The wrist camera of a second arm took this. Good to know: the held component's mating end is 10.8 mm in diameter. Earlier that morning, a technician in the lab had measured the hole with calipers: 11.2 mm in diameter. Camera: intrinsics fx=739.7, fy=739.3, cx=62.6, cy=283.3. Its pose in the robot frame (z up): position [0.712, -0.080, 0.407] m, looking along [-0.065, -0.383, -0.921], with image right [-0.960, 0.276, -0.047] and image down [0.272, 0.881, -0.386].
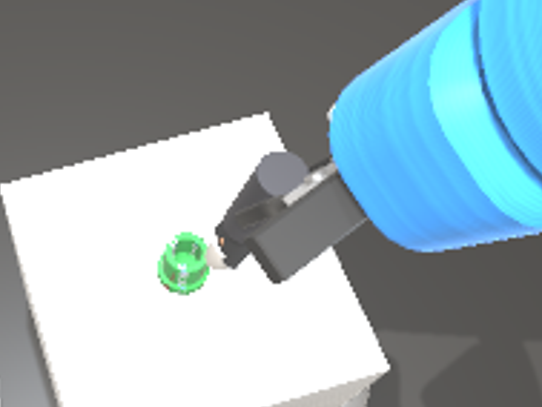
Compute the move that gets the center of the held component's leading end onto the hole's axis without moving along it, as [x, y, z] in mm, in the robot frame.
[7.0, -10.0, 0.0]

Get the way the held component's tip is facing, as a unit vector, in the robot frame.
[0.08, -0.11, -0.99]

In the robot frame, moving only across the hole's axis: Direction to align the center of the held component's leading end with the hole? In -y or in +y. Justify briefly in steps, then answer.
Move right ≈ -11.5 mm, along [-0.82, 0.57, 0.00]
Move away from the camera ≈ 4.2 mm, along [-0.57, -0.82, 0.00]
y: -11.5 × 0.57 + 4.2 × -0.82 = -10.0 mm
Answer: -y

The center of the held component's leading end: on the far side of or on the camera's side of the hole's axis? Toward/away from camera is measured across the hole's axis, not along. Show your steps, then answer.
Tip at (217, 259), hole at (187, 251)
Gap along the axis ≈ 8.9 mm
Pushed straight in, it lands at (213, 269)
Its miss has a component of 10.0 px towards the camera
Scale that way ≈ 2.37 px/mm
Offset = 10.0 / 2.37 = 4.2 mm
Answer: Camera's side

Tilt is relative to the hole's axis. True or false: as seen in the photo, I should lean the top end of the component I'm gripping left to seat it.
True

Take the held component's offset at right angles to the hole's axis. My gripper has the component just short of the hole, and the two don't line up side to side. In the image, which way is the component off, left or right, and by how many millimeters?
Right, 11.5 mm

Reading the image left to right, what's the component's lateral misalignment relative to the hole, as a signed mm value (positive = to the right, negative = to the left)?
+11.5 mm

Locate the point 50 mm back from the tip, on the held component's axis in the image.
(260, 204)

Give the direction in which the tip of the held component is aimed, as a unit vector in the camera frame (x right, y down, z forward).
[-0.06, 0.31, 0.95]
